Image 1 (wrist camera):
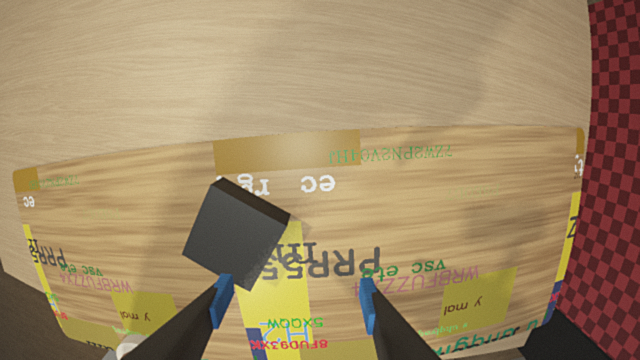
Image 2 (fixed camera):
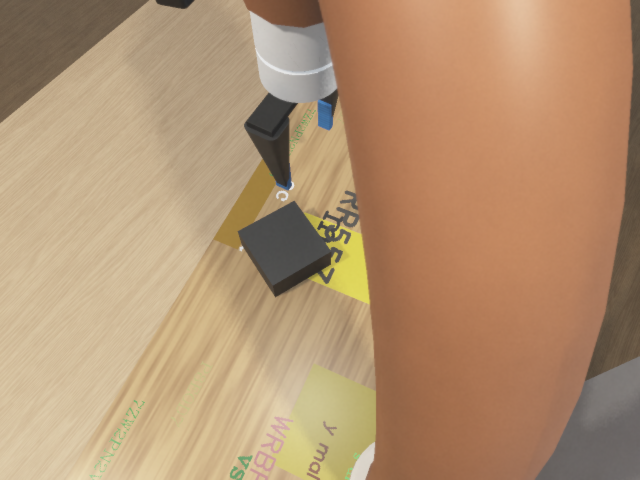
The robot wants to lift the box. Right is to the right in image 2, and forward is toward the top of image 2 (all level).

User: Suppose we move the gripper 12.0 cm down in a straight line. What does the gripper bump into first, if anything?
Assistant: The box
